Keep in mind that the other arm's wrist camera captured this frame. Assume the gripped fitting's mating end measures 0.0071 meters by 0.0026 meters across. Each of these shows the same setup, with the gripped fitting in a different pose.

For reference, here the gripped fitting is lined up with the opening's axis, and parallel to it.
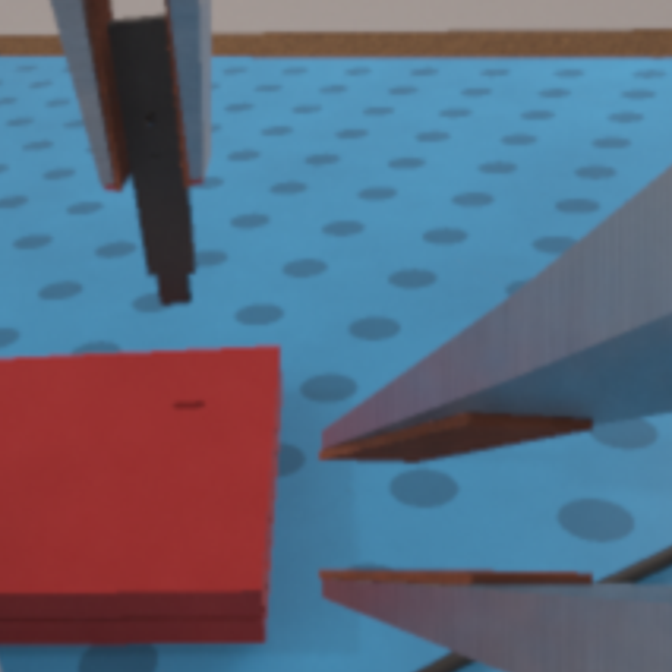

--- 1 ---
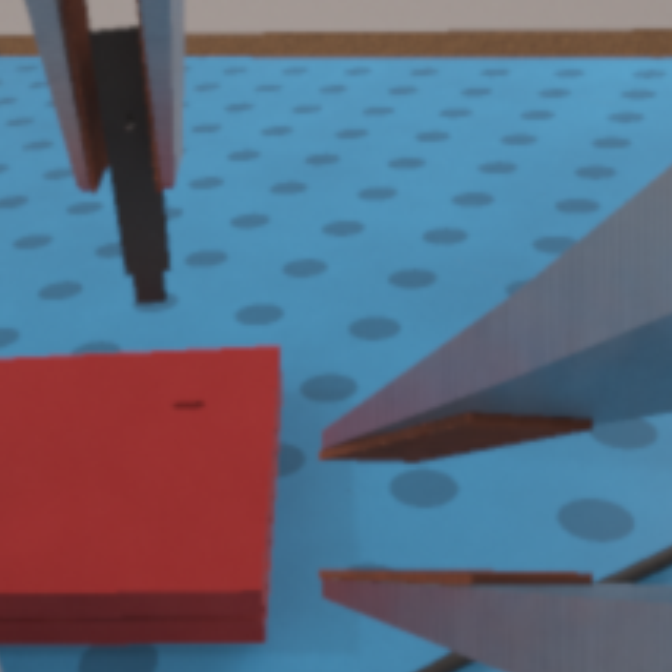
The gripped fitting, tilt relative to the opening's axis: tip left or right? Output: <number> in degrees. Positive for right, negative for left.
-1

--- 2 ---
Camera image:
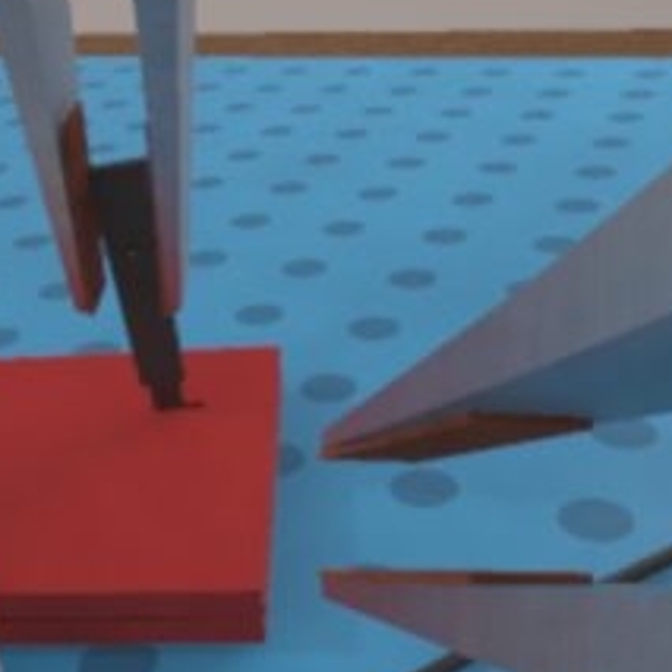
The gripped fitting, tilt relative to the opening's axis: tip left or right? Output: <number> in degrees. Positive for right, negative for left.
+4

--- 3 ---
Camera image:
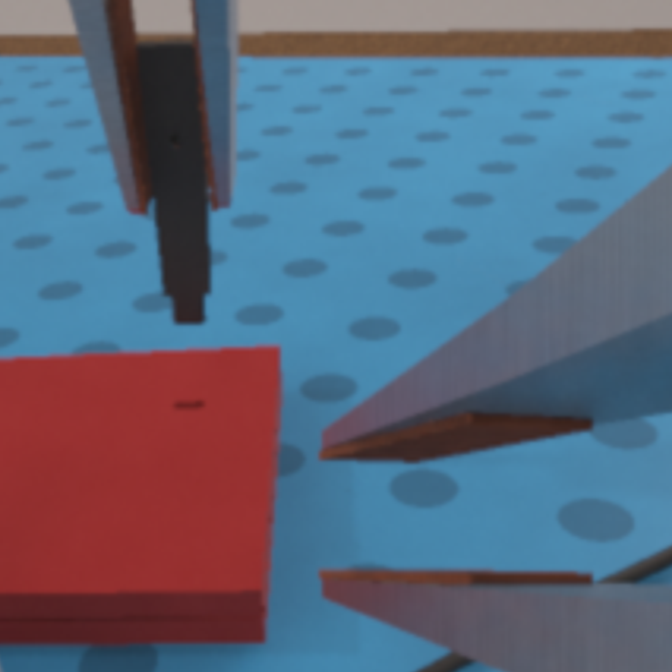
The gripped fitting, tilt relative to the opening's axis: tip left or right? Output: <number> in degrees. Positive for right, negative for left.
-3

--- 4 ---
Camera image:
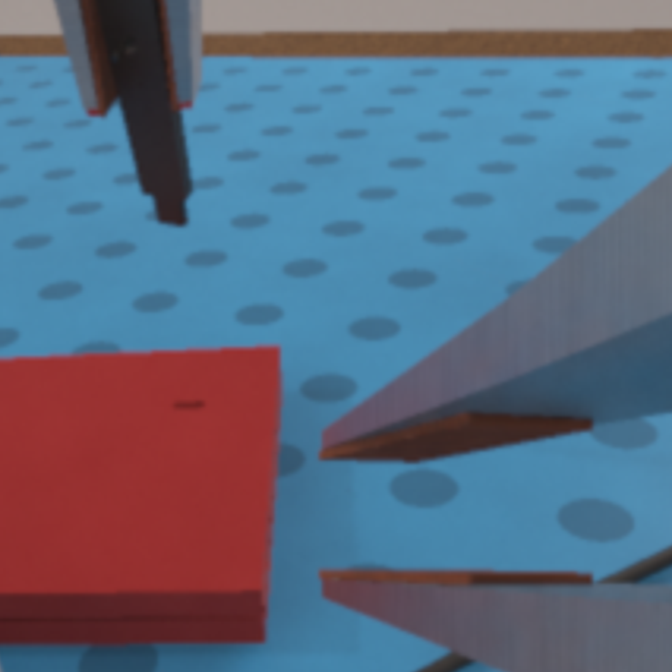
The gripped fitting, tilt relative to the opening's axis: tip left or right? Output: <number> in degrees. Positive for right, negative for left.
+4

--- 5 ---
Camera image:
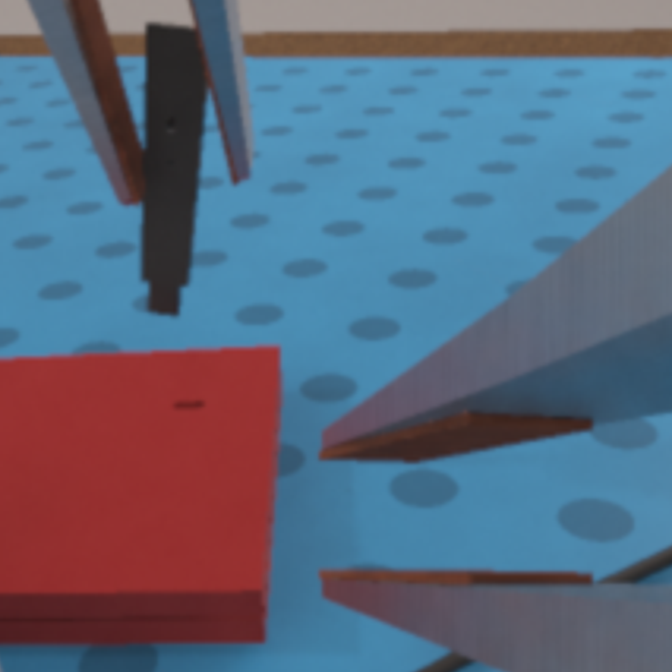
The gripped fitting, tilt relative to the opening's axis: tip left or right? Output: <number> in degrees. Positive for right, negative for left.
-11

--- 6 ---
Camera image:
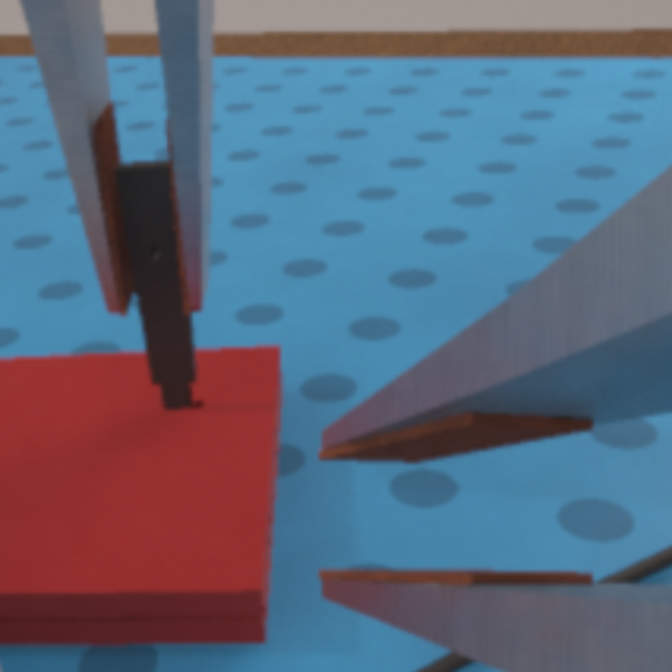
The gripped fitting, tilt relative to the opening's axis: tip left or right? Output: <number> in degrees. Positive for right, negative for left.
0

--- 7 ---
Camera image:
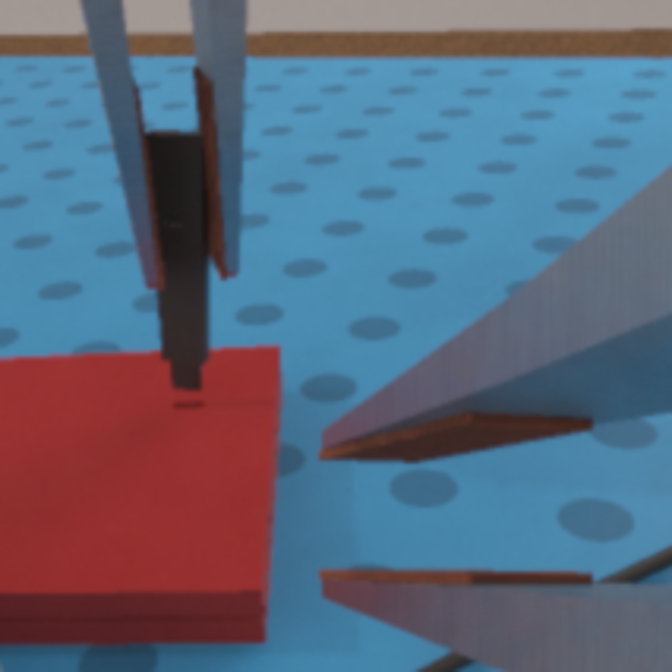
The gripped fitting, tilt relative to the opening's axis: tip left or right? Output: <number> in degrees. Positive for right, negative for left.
-5
